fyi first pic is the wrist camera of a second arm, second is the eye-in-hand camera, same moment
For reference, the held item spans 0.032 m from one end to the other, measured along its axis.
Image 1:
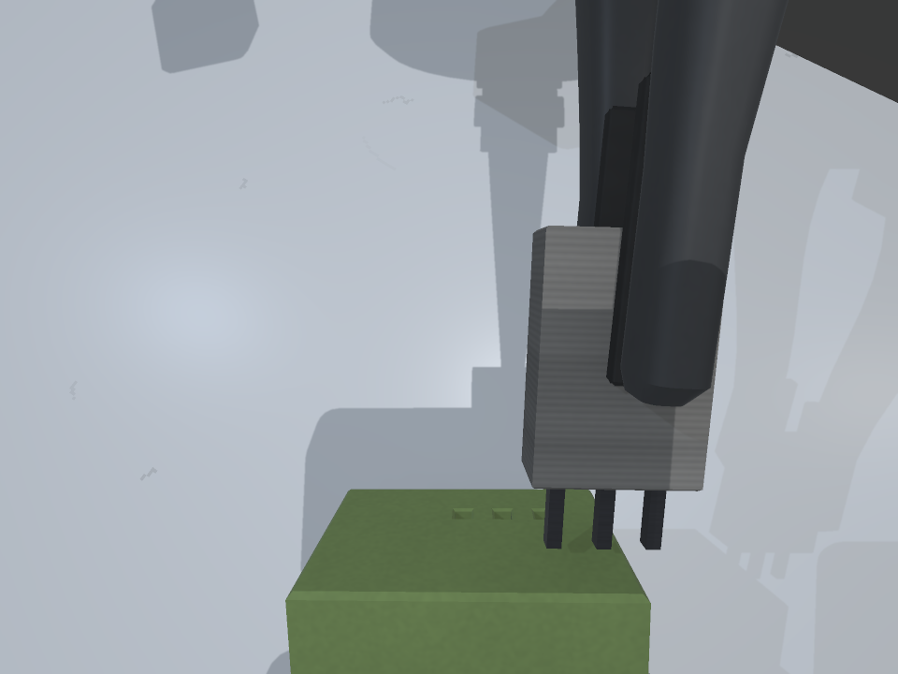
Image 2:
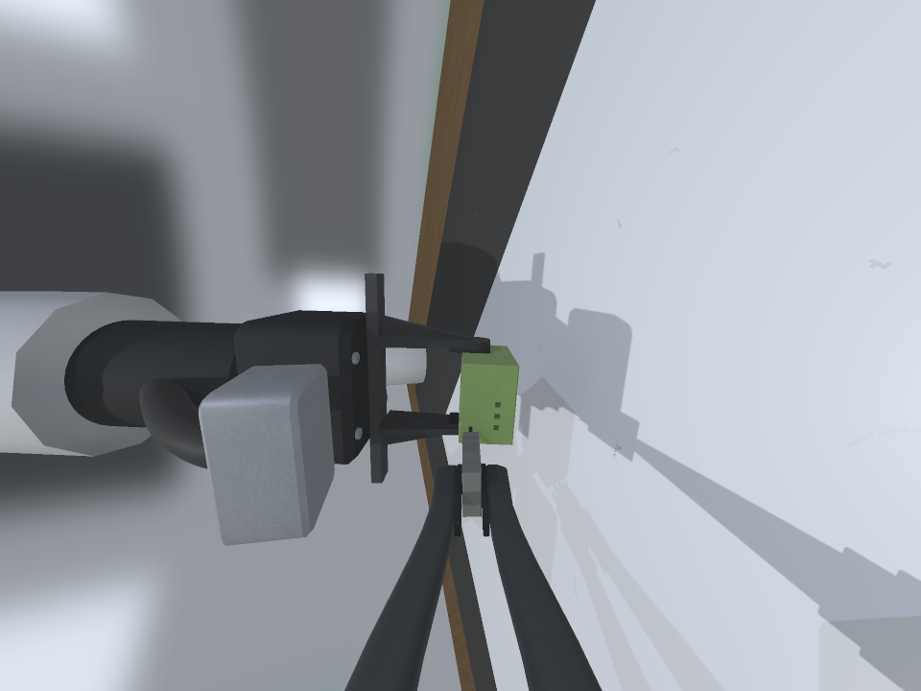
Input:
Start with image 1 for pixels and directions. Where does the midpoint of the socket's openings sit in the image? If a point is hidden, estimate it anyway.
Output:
(503, 513)
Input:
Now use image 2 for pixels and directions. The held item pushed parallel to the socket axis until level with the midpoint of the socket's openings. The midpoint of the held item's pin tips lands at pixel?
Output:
(470, 436)
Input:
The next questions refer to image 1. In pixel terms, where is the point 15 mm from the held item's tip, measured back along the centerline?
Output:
(612, 403)
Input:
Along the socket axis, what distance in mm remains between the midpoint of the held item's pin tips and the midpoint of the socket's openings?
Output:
2 mm
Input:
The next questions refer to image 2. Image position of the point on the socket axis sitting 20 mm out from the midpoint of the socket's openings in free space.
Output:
(503, 441)
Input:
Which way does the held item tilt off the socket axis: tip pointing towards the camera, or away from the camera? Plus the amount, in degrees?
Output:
Towards, 2.6°
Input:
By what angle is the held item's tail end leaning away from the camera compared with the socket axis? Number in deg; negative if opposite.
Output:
2.6
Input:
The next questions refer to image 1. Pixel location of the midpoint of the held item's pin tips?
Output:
(601, 544)
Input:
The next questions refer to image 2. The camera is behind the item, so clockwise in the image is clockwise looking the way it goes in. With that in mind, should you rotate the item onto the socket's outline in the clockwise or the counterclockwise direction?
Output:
Rotate it in the clockwise direction.
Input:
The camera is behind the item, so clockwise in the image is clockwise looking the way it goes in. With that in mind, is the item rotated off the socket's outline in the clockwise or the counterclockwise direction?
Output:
It's rotated off in the counterclockwise direction.
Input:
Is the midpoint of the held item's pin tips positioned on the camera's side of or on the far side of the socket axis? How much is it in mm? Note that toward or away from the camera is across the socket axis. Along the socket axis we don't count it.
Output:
Far side, 7 mm
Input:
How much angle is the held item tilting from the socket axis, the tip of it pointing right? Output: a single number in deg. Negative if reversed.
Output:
1.2
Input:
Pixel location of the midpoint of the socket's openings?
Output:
(497, 416)
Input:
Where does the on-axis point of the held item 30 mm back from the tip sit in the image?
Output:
(471, 492)
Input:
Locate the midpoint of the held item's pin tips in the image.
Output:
(470, 439)
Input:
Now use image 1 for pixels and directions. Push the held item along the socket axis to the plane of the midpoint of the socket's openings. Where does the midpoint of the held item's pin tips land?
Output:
(600, 565)
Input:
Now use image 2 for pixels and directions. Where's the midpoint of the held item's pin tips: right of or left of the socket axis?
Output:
Left
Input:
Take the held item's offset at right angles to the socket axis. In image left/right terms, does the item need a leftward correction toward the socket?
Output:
No
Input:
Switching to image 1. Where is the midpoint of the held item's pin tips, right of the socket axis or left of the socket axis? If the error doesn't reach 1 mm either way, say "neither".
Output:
Right
